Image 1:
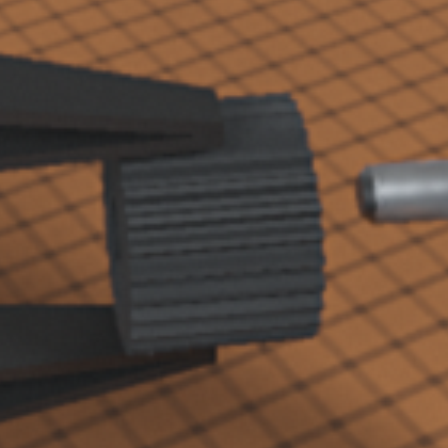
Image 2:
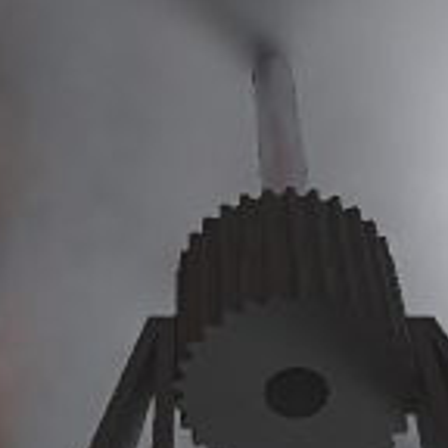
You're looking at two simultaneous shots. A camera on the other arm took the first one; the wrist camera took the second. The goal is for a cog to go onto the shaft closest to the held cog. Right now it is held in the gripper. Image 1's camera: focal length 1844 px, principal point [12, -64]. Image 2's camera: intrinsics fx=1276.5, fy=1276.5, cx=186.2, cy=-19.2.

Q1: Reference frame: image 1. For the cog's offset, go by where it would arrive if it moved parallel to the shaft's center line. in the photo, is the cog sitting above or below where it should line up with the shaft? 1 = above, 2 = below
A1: 2
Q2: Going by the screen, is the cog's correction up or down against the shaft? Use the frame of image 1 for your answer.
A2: The correction is up on the screen.
